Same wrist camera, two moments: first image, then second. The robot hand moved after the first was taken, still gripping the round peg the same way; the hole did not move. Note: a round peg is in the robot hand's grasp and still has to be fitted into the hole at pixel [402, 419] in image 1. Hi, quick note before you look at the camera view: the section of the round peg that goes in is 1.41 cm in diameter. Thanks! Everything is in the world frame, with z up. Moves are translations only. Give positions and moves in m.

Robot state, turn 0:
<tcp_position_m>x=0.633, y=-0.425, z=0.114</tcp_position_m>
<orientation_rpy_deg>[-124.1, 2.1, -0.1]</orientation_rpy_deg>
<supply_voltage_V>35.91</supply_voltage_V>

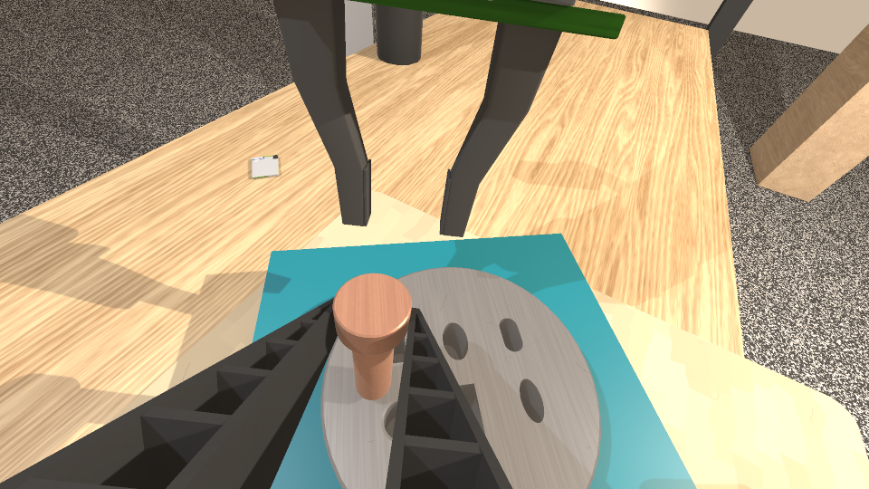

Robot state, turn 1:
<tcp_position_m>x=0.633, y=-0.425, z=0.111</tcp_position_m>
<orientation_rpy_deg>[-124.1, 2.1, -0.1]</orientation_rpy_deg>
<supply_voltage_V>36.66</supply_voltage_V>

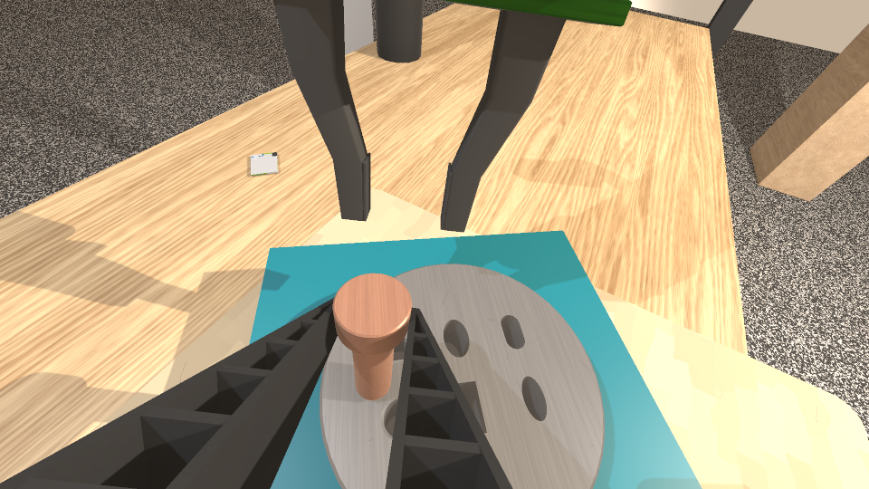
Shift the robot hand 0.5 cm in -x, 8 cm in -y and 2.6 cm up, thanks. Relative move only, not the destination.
x=-0.005, y=-0.080, z=0.026
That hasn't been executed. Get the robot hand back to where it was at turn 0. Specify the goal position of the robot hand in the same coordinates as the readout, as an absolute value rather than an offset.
x=0.633, y=-0.425, z=0.114
